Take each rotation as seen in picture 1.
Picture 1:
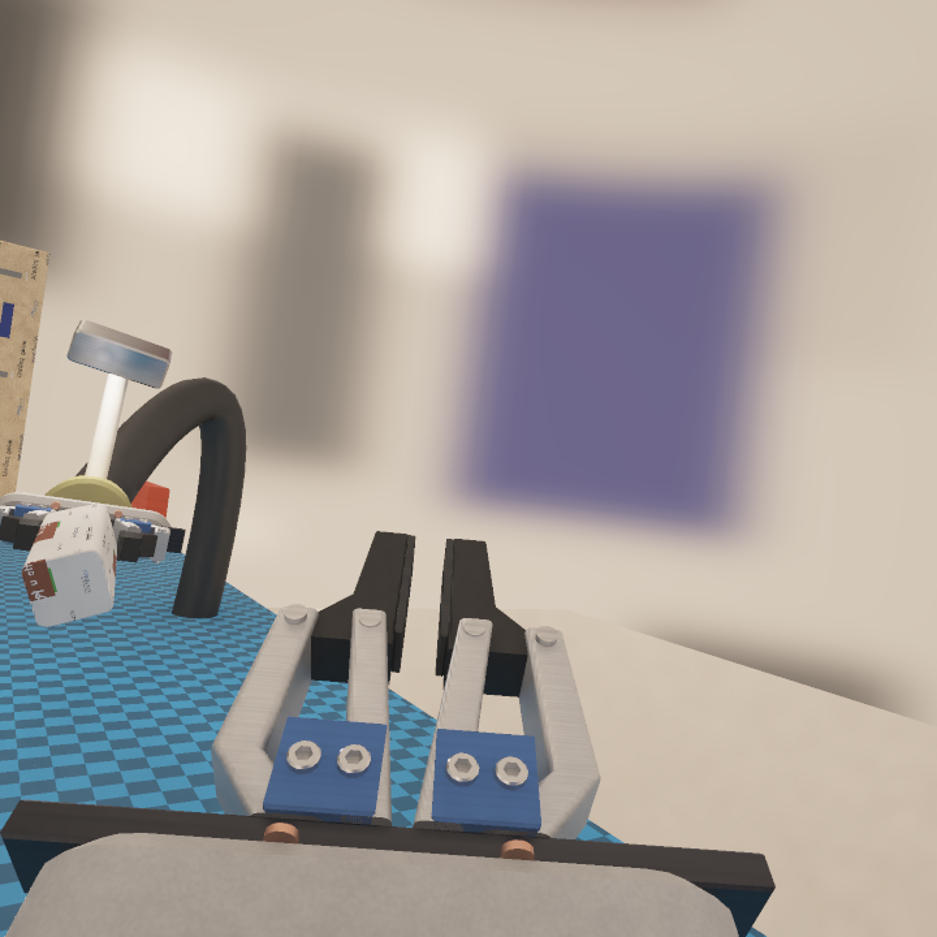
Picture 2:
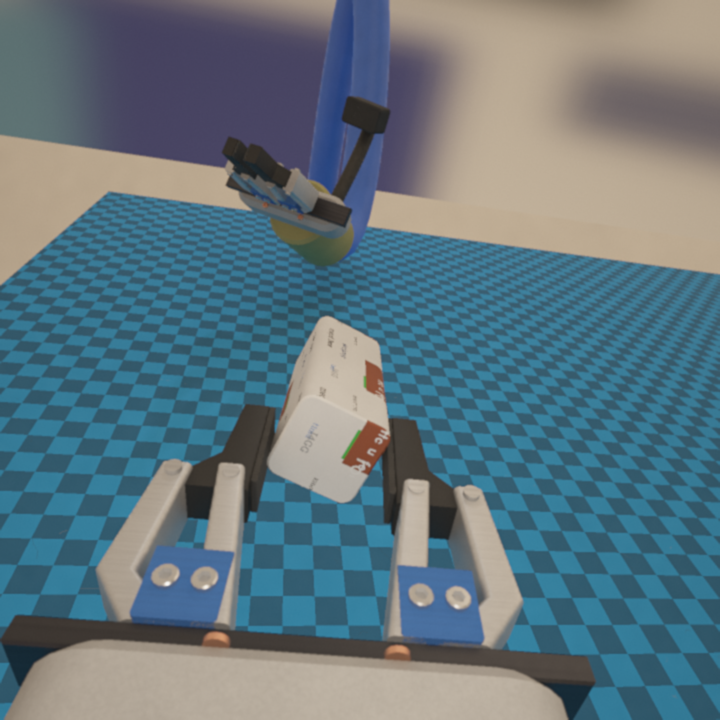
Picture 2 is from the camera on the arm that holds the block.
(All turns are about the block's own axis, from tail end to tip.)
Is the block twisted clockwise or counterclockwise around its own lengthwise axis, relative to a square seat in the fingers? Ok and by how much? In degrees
22.6° counterclockwise
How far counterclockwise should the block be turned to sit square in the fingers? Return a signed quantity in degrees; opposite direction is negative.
-22.6
